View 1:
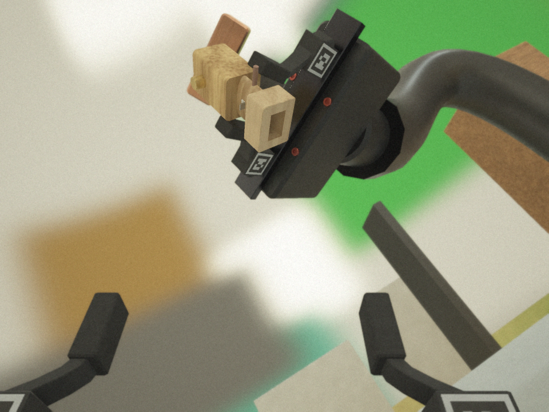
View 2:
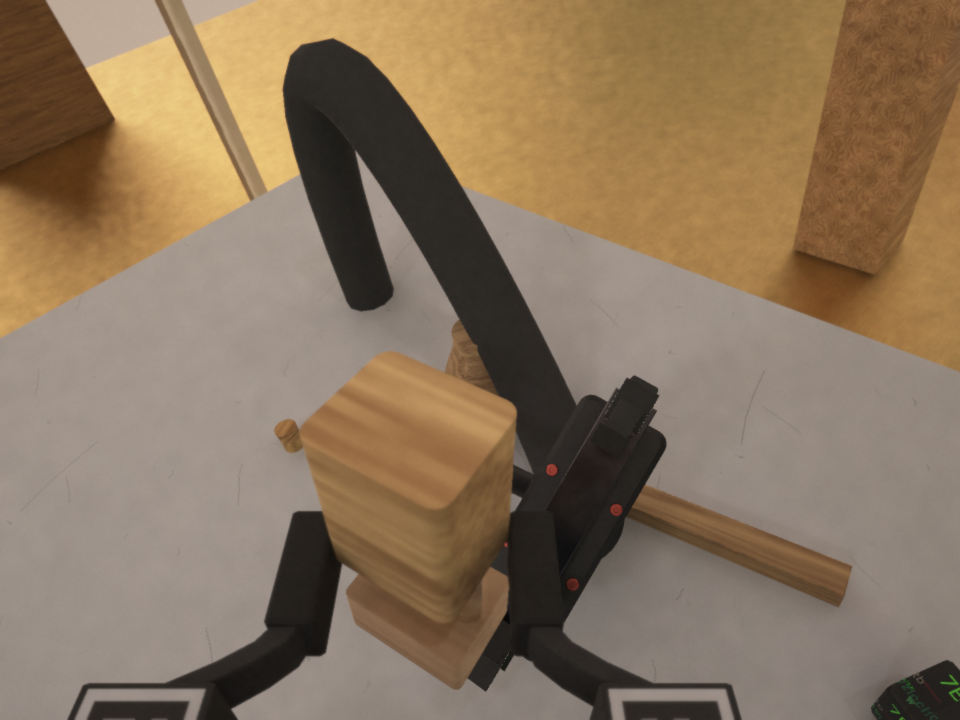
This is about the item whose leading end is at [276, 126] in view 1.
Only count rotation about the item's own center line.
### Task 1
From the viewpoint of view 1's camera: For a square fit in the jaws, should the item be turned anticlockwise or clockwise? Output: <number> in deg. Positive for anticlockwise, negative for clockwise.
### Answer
-31
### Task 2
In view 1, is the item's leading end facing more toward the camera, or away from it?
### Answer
toward
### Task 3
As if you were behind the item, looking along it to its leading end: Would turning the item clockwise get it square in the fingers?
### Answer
no
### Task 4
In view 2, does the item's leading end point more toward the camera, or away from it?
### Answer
away
